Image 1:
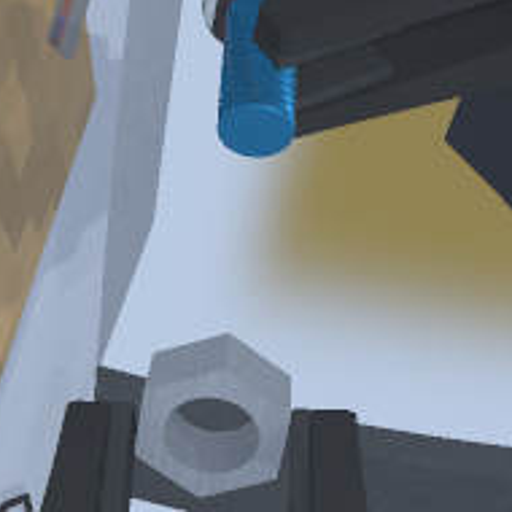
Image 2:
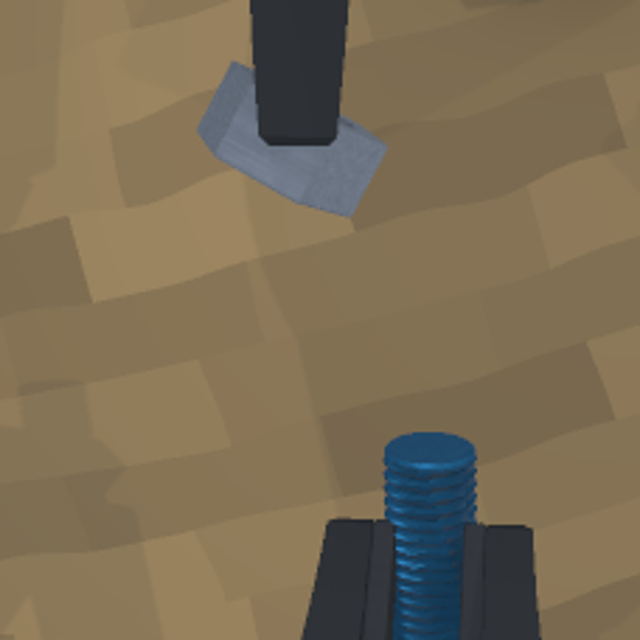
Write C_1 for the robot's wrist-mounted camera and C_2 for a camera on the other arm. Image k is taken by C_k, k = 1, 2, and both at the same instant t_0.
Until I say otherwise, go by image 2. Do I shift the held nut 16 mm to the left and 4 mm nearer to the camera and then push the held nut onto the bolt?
No. That move goes the wrong way. Tilt the held nut's rear end 27 degrees to the left, pivoting on its leading end. Move the held nut 16 mm to the right and 4 mm nearer to the camera. Then guide it straight on.
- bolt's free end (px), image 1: (255, 133)
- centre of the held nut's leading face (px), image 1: (216, 395)
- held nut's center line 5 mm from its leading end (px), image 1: (213, 419)
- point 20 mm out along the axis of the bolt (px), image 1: (250, 260)
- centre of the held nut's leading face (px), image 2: (271, 175)
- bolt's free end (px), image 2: (430, 447)
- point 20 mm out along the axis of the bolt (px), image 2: (430, 266)
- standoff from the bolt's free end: 29 mm
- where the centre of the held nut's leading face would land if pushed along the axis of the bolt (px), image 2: (276, 434)
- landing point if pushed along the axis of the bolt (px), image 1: (227, 214)
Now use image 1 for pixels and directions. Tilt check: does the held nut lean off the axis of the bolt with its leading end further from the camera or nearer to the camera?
further
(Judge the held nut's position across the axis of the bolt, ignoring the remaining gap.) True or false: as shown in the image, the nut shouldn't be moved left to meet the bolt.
True
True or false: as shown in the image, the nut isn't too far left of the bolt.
False
